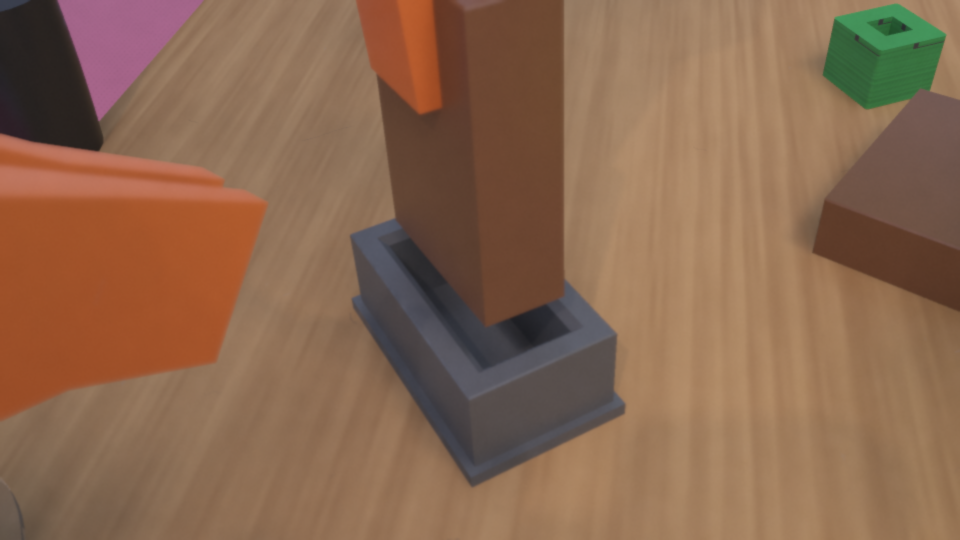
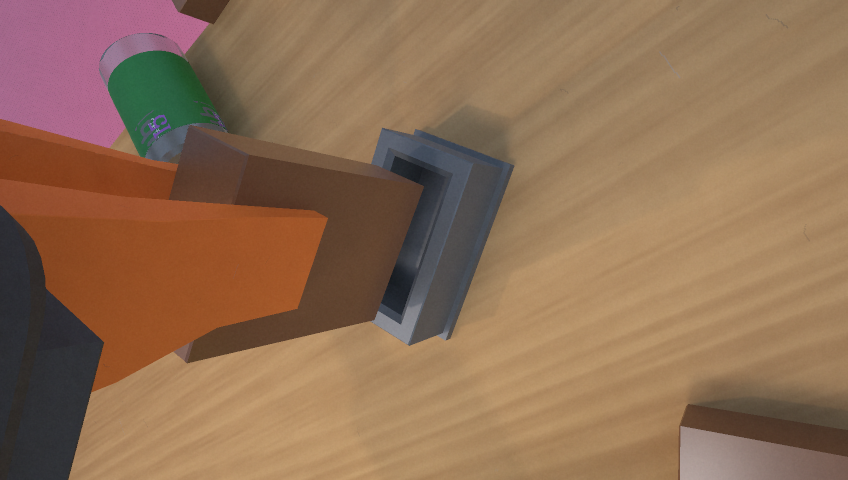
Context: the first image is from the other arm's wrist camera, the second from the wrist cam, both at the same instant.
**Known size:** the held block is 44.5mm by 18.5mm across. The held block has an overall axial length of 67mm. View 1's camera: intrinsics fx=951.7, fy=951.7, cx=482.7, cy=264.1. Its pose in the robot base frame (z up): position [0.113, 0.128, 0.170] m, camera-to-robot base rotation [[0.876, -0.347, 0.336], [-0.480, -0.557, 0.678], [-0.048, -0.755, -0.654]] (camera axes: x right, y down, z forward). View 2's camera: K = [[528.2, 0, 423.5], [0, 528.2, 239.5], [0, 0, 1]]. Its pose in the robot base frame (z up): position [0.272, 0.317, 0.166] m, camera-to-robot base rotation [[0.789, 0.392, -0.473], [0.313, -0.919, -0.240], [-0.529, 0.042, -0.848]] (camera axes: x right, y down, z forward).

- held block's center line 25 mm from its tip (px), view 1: (467, 159)
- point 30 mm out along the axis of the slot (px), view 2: (332, 240)
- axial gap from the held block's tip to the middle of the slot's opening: 8.3 mm
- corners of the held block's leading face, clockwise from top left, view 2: (378, 167), (423, 187), (374, 318), (333, 292)
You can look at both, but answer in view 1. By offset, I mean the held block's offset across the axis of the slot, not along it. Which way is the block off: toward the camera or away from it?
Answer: Toward the camera, 2.1 mm.
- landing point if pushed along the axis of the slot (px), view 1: (476, 285)
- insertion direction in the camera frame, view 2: [0.53, -0.04, 0.85]
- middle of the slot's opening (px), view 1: (474, 279)
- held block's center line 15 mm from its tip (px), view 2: (346, 243)
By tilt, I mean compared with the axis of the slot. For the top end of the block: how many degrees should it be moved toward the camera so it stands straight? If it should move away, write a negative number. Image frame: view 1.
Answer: +4°
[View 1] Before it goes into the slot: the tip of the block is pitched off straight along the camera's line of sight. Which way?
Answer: Toward the lens
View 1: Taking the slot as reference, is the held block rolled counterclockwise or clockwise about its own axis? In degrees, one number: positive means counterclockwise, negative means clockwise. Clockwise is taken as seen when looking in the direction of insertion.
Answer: 0
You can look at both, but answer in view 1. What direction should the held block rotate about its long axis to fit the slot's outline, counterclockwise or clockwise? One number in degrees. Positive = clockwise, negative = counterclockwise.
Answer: 0
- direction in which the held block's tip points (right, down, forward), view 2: [0.49, 0.00, 0.87]
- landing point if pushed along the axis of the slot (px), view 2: (391, 241)
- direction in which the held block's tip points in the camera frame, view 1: [0.05, 0.79, 0.61]
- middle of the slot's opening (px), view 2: (394, 236)
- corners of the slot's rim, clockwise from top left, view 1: (387, 239), (467, 209), (571, 324), (482, 363)
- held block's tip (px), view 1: (475, 257)
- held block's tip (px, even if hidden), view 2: (376, 242)
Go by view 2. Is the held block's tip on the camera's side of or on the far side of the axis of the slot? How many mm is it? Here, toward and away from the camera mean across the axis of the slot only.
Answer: 1.3 mm to the far side
